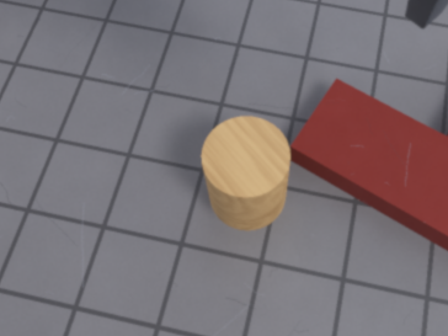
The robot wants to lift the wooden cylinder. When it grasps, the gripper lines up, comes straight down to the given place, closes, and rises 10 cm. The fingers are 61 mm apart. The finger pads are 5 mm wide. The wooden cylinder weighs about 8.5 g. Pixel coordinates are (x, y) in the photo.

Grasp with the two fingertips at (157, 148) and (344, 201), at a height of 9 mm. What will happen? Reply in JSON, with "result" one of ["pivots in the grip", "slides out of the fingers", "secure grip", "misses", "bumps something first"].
{"result": "secure grip"}
